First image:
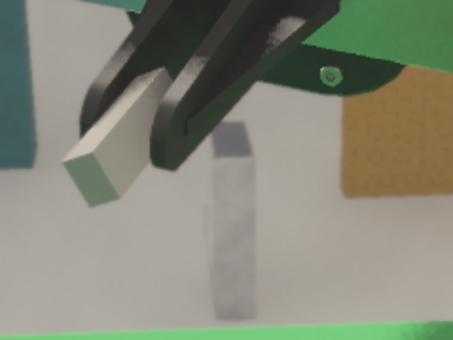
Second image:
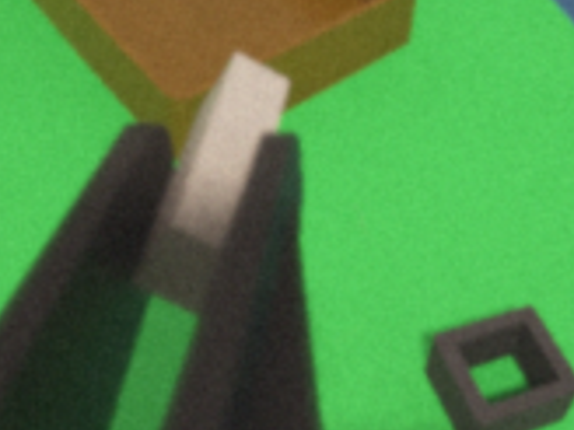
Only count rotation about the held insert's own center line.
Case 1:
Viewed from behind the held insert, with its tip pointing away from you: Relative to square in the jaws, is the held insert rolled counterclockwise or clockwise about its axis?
Clockwise
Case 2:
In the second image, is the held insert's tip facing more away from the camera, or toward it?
Away
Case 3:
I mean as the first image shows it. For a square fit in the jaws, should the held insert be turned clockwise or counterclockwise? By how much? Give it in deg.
Clockwise, 32°
